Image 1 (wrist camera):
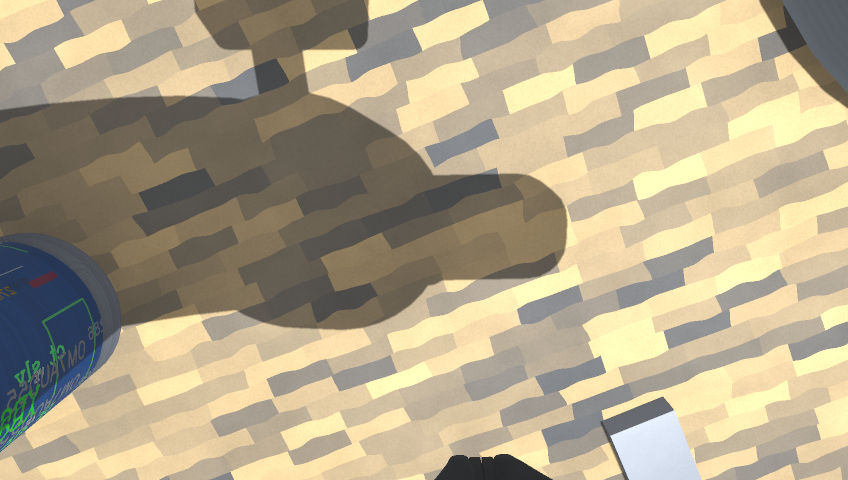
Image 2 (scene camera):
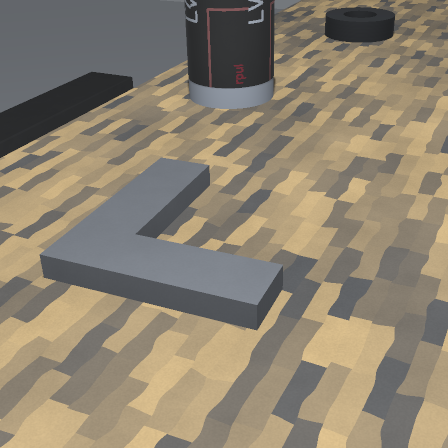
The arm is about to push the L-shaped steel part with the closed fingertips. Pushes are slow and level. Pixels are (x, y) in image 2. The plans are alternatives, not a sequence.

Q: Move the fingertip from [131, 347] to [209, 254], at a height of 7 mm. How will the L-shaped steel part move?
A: It slides, and turns counterclockwise by about 25° (seen from above).

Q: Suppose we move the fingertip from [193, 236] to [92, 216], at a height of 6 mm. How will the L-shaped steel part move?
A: It slides, and turns counterclockwise by about 10° (seen from above).

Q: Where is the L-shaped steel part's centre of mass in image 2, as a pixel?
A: [155, 237]

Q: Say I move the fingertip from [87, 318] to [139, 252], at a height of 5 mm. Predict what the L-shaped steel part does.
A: It slides along with almost no turn.

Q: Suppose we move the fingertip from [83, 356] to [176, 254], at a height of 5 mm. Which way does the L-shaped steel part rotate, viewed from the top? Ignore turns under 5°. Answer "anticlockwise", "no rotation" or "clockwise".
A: anticlockwise

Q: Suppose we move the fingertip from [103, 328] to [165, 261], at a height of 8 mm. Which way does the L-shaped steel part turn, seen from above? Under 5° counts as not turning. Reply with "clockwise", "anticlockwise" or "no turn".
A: anticlockwise

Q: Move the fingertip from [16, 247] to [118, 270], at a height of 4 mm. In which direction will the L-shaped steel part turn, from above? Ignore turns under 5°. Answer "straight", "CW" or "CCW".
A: CCW

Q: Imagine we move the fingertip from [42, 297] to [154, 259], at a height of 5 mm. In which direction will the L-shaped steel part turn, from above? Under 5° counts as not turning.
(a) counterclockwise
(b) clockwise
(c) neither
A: a

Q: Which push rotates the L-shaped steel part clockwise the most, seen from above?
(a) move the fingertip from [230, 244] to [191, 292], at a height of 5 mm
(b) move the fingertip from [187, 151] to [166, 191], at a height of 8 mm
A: (a)
